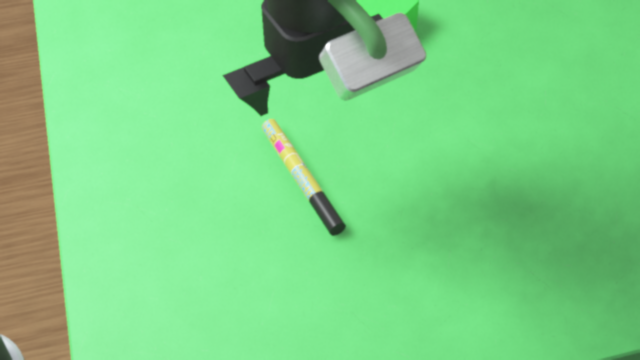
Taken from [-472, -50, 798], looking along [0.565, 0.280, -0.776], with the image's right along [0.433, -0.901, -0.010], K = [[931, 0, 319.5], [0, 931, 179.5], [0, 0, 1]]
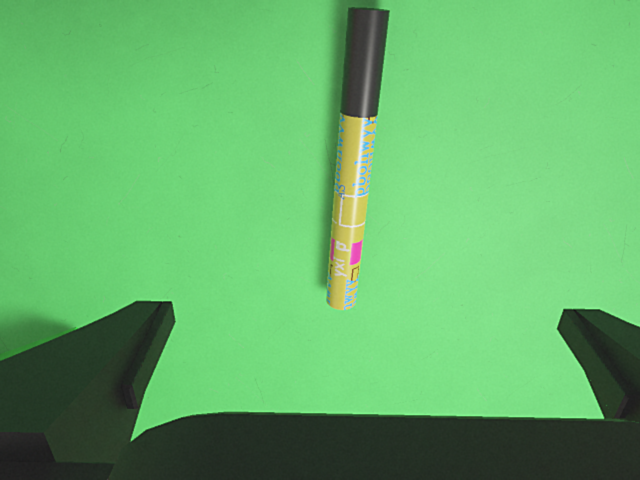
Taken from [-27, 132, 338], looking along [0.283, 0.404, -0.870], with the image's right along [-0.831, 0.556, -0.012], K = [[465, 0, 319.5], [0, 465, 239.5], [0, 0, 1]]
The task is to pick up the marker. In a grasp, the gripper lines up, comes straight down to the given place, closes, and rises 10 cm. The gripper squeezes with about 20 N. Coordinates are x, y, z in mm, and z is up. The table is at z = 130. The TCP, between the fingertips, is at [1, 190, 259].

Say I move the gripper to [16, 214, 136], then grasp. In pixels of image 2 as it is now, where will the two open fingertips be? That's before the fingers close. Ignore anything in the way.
[258, 196] and [433, 199]

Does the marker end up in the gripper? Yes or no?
Yes
